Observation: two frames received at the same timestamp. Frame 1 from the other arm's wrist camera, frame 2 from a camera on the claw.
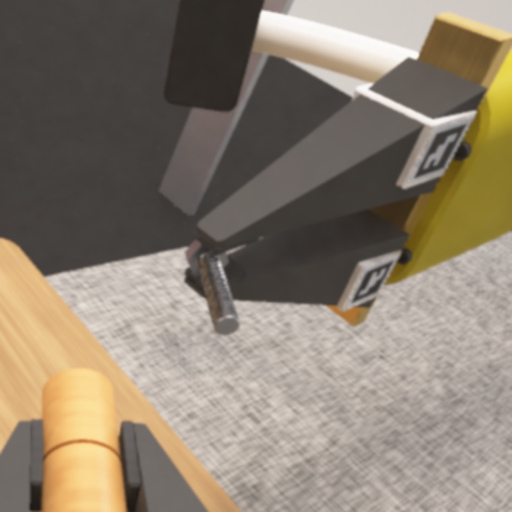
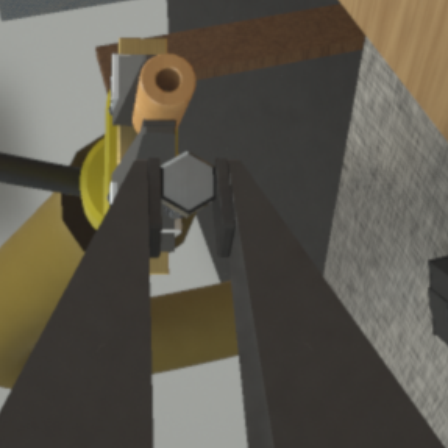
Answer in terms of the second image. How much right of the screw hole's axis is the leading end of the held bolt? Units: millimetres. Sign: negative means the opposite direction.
-0.5
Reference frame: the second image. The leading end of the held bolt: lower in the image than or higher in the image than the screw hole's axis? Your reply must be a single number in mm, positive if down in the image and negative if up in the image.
34.7
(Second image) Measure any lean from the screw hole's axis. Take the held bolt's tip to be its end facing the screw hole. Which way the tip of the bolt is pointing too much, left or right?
It points too much to the right.
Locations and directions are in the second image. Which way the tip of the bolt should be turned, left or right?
It should be turned to the left.
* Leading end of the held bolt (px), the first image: [227, 326]
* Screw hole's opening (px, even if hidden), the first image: [77, 392]
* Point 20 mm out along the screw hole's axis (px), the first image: [74, 329]
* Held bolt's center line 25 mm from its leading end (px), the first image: [207, 260]
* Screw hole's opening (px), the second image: [168, 79]
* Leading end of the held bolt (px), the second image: [176, 205]
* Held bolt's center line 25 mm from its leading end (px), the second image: [186, 185]
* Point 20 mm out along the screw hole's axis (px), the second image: [177, 51]
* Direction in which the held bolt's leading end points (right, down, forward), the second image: [-0.04, 0.27, 0.96]
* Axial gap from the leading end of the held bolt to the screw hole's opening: 21.4 mm
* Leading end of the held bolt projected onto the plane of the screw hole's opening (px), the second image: [166, 217]
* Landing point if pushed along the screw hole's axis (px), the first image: [249, 394]
